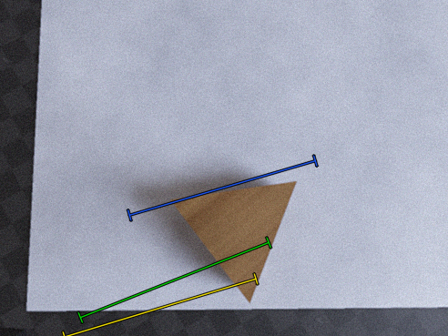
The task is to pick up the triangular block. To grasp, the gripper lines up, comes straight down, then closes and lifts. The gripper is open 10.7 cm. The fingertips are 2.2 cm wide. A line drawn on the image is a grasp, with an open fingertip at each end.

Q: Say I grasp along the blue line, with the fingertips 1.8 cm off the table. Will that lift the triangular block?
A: Yes
